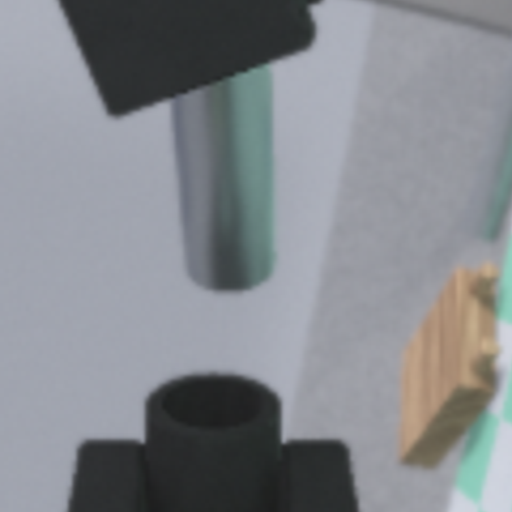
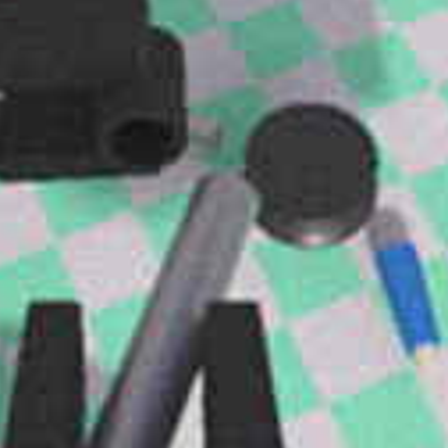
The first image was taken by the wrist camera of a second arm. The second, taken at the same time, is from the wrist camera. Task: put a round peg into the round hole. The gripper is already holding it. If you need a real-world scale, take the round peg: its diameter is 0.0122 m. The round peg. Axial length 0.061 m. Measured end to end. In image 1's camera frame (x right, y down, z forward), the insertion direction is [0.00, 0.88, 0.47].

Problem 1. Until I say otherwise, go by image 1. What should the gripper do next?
Swing the round peg's rear end 3° right and 19° away from the camera, pivoting on its tip. Move the round peg 0.0021 m left and 0.0149 m towards the camera. Then slide it straight in.

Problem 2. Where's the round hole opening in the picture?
(213, 402)

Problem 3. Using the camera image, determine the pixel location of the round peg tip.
(230, 261)

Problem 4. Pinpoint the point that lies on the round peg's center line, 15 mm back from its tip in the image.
(224, 170)

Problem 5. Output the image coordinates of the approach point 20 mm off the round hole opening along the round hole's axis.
(213, 254)

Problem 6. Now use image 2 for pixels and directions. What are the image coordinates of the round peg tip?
(226, 196)

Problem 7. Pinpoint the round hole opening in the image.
(142, 142)

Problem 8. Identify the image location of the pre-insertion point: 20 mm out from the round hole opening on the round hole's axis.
(142, 226)

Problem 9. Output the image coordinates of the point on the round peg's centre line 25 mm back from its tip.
(184, 305)

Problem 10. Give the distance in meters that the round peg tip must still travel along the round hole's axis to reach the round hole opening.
0.0130 m

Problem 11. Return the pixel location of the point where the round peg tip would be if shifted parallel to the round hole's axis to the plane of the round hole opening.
(222, 143)

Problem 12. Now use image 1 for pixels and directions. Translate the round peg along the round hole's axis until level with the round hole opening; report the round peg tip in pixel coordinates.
(229, 349)

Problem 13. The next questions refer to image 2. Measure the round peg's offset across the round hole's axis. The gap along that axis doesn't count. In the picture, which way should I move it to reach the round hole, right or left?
left

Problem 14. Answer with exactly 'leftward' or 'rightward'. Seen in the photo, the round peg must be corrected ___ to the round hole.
leftward
